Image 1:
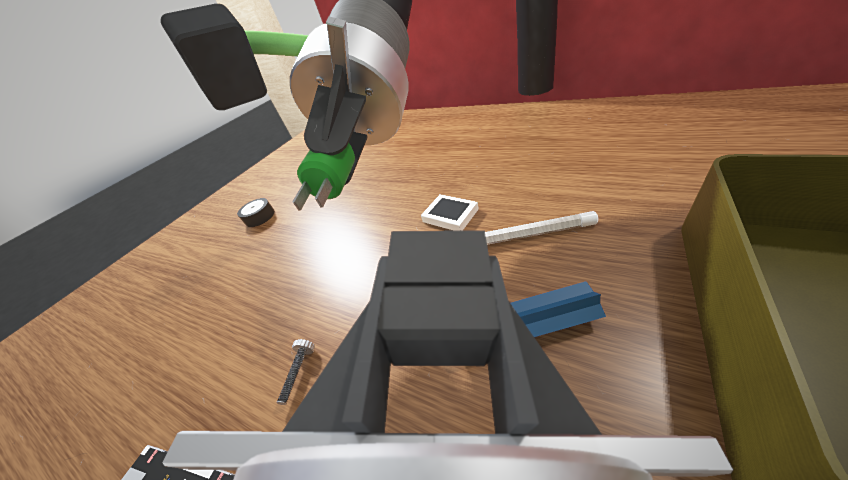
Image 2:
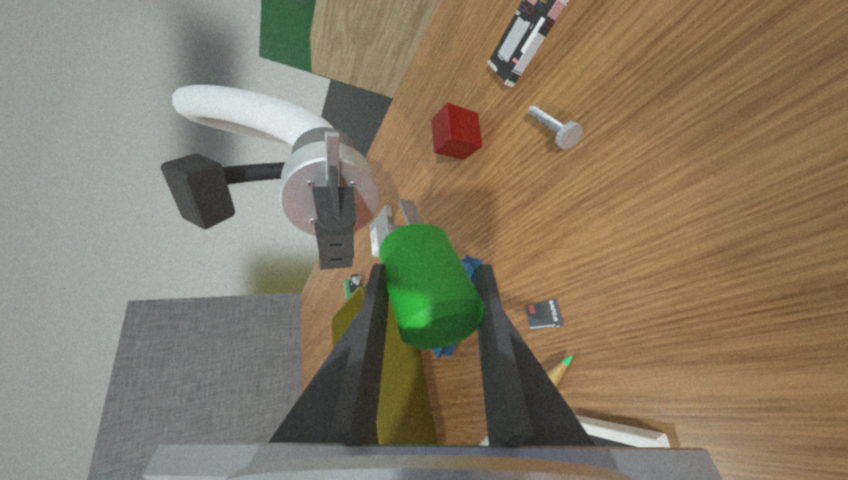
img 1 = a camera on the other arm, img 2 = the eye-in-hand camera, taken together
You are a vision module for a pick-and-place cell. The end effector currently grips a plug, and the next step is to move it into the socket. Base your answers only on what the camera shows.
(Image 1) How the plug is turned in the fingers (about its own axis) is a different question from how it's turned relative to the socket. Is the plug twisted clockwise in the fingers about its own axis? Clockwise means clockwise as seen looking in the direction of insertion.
Yes

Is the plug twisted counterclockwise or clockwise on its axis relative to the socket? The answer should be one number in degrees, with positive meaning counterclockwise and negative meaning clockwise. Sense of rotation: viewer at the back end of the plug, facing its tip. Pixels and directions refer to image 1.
-10

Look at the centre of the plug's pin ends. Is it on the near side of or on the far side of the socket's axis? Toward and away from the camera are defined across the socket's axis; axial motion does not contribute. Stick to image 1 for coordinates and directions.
Far side

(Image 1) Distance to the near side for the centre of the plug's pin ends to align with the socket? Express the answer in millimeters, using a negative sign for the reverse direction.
44

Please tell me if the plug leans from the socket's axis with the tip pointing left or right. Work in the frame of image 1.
Left

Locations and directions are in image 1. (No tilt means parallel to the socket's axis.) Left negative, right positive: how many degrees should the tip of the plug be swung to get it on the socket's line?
3°

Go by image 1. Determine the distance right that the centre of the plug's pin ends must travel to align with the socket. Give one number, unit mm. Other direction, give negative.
54
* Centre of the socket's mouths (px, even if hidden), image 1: (437, 252)
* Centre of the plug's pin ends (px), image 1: (307, 205)
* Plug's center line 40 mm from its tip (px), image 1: (330, 162)
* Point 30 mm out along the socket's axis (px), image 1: (437, 195)
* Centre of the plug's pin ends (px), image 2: (400, 213)
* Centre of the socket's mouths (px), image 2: (336, 252)
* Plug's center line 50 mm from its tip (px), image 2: (442, 318)
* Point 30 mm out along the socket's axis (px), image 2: (340, 288)
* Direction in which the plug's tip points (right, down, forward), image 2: [-0.31, -0.67, 0.67]
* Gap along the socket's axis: 50 mm
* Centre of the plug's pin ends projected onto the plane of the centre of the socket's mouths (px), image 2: (378, 157)
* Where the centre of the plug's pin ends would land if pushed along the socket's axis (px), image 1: (270, 288)

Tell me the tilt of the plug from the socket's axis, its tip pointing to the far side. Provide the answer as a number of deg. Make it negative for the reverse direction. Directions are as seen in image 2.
-3

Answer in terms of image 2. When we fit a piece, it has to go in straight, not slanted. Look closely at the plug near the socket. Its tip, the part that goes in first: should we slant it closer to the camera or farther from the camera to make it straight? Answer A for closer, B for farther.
B
